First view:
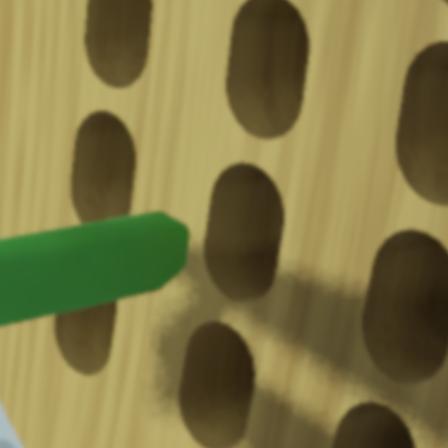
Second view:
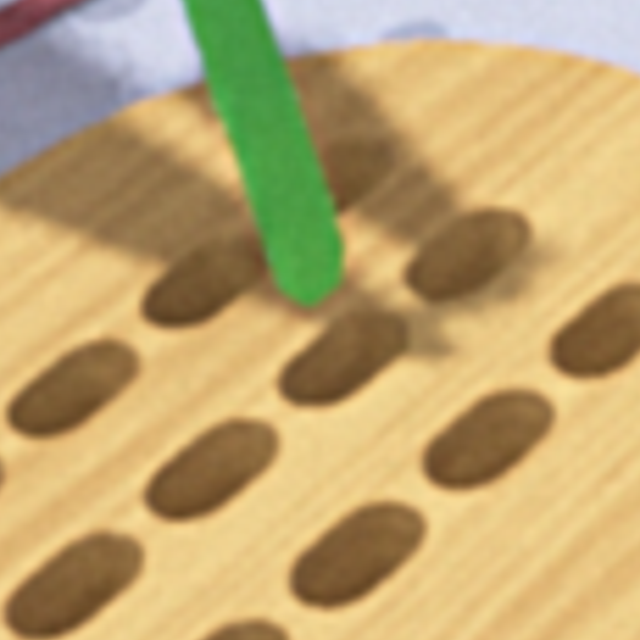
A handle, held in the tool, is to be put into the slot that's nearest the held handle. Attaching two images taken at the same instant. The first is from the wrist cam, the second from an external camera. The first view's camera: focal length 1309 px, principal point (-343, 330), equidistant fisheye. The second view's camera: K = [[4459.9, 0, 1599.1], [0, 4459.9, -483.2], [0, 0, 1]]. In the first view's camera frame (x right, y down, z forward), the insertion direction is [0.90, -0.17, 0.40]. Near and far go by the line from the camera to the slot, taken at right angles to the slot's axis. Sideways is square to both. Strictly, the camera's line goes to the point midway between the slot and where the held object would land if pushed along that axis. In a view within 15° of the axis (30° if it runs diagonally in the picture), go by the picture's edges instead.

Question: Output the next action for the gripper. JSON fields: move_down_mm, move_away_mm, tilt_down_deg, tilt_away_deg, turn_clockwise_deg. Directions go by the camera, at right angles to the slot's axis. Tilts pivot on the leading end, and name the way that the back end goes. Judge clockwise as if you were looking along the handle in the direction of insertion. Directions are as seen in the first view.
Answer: {"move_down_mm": 0.0, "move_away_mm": 0.0, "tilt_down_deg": 0, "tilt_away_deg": 0, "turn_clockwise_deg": 0}
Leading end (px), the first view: (180, 246)
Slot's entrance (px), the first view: (243, 233)
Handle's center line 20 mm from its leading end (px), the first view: (54, 272)
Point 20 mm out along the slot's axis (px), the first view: (129, 256)
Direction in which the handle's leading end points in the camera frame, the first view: [0.90, -0.17, 0.40]
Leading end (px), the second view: (320, 290)
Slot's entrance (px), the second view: (343, 358)
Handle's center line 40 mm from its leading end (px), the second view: (235, 40)
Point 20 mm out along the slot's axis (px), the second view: (303, 239)
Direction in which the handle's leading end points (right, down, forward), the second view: [0.08, 0.81, 0.58]
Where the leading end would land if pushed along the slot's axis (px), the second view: (343, 358)
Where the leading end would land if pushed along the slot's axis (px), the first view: (243, 233)
